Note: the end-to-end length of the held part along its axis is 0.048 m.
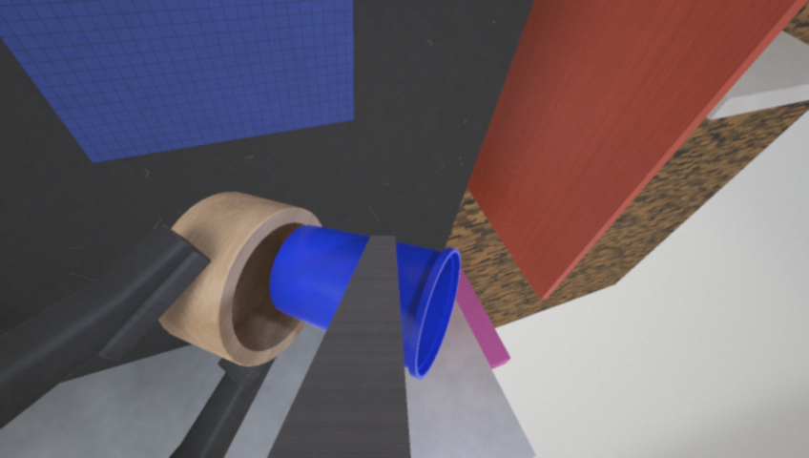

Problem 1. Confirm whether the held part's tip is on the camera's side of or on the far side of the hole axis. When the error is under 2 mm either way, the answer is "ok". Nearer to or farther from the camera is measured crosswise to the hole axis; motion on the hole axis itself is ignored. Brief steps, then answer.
Tip at x=300, y=268, hole at x=282, y=286
Gap along the axis ≈ 0.2 mm
Pushed straight in, it lands at x=300, y=268
Its miss has a component of 10.1 px away from the camera
Scale that way ≈ 1.77 px/mm
Offset = 10.1 / 1.77 = 5.7 mm
=> Far side
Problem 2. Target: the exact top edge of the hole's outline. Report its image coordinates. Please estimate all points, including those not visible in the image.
x=306, y=225
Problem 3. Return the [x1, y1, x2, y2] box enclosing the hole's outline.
[231, 223, 320, 351]
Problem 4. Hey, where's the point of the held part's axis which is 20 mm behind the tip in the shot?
x=355, y=285
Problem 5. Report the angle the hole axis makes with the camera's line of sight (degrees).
56
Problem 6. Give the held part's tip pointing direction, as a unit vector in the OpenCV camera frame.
[-0.91, -0.23, 0.33]
